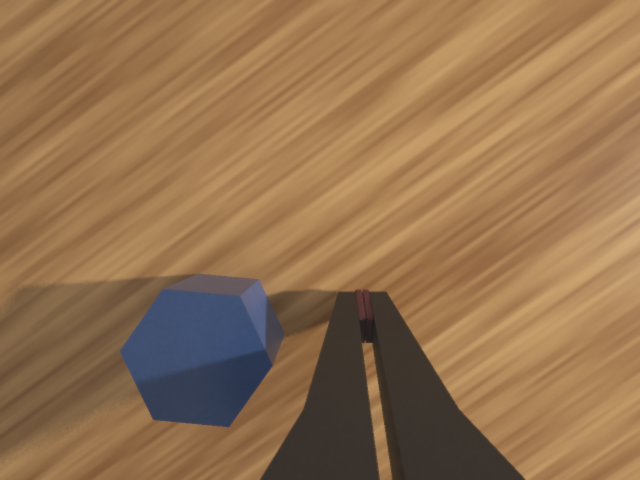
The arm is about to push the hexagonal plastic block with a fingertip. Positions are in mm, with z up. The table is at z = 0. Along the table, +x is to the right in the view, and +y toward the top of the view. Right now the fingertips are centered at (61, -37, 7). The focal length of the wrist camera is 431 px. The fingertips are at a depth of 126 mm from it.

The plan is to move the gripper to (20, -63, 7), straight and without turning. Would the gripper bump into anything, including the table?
Yes

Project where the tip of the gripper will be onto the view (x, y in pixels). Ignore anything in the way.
(223, 387)

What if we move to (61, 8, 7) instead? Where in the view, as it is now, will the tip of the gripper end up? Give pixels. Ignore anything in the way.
(362, 144)

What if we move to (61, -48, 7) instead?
(361, 336)
